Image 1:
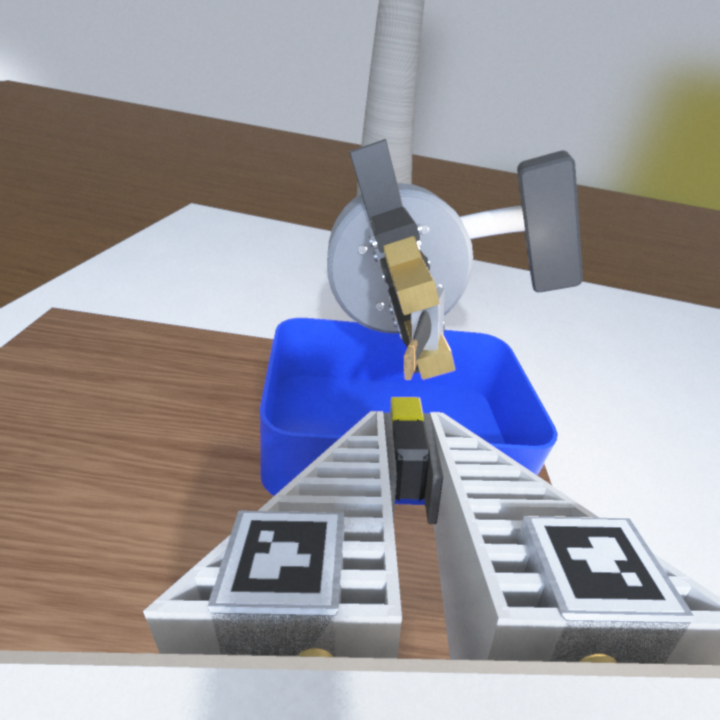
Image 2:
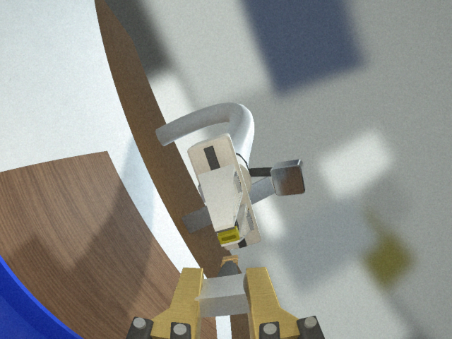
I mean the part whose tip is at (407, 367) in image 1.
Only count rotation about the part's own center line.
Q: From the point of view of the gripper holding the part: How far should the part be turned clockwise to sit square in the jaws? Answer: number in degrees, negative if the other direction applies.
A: 13
